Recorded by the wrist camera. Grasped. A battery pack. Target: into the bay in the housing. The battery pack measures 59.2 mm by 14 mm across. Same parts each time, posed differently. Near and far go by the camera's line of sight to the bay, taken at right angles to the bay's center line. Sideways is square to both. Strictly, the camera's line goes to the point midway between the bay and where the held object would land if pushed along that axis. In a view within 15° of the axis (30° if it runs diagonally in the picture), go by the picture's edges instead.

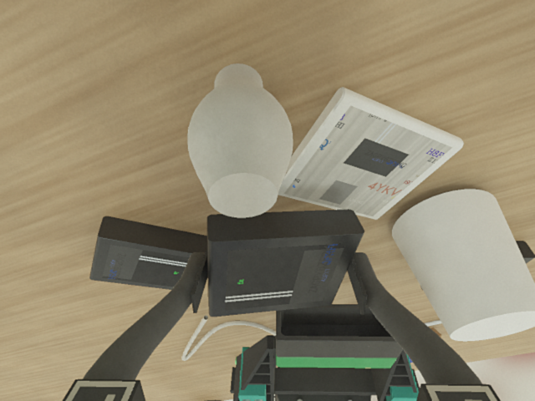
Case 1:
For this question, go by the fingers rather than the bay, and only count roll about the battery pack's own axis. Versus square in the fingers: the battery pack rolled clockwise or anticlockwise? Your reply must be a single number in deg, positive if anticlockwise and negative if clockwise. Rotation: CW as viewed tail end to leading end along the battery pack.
11.3
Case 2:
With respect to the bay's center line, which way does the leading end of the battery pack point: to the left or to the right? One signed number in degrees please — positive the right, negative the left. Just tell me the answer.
-7.3
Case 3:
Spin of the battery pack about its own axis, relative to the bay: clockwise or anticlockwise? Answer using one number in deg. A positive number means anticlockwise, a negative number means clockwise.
11.1
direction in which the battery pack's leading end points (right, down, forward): [-0.11, 0.75, 0.65]

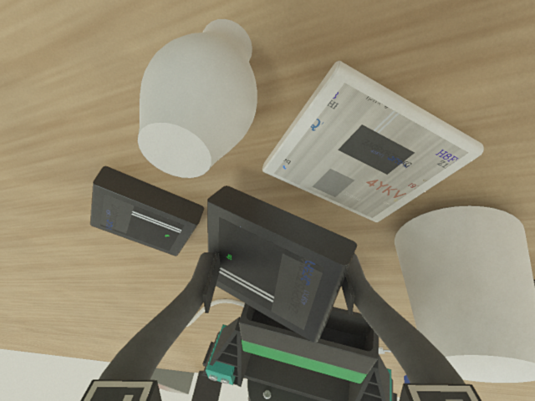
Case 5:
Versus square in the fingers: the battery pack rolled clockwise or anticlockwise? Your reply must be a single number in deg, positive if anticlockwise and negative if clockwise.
-28.5
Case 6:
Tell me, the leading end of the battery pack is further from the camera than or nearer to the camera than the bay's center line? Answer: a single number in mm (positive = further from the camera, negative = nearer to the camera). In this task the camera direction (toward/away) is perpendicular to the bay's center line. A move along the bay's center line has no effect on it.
3
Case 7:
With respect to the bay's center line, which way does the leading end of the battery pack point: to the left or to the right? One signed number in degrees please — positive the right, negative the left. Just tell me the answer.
-5.0
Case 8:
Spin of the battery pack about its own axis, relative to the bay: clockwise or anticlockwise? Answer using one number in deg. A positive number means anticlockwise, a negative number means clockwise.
-15.3
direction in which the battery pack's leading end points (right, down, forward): [-0.11, 0.78, 0.61]

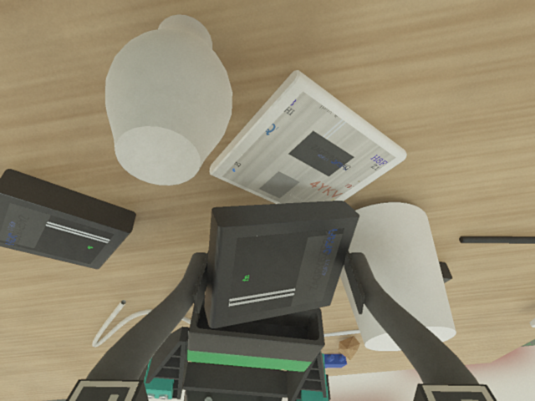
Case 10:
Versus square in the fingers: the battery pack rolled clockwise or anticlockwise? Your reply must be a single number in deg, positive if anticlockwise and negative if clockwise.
21.8
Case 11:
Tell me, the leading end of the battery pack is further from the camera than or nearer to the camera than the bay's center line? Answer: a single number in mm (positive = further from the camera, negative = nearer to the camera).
1
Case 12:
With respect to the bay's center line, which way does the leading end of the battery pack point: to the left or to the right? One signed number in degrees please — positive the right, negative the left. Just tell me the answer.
7.5
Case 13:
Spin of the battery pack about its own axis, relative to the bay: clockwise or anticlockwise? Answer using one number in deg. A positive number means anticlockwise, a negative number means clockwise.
18.7
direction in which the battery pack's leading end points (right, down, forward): [-0.14, 0.87, 0.47]

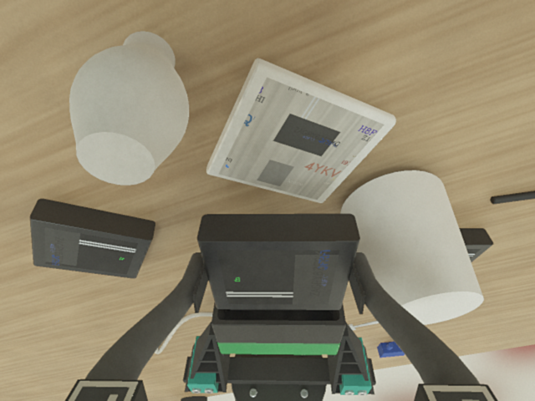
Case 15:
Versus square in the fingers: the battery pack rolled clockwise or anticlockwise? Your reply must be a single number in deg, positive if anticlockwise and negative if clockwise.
0.0
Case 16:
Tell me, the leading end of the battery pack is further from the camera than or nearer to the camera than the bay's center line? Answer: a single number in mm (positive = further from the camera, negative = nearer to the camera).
0
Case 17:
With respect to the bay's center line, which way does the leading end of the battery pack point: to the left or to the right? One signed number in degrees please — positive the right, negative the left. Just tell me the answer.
0.0
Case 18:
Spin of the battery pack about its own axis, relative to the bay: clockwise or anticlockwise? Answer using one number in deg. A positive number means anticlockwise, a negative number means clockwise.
0.0
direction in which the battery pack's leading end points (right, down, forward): [0.03, 0.72, 0.69]

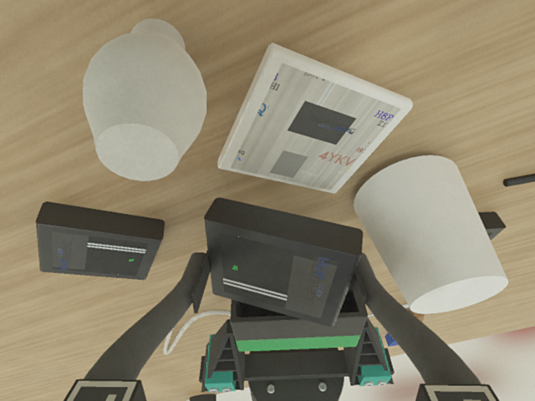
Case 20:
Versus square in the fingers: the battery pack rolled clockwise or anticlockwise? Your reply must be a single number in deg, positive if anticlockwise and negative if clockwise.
-14.2
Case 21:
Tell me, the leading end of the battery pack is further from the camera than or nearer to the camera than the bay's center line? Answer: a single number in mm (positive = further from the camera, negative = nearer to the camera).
-1
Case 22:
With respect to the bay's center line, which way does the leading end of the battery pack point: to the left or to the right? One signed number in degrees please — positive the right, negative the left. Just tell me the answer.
-5.6
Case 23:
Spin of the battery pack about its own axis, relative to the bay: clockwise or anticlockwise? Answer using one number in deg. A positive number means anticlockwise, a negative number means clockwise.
-16.8
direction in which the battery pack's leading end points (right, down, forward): [-0.05, 0.75, 0.66]
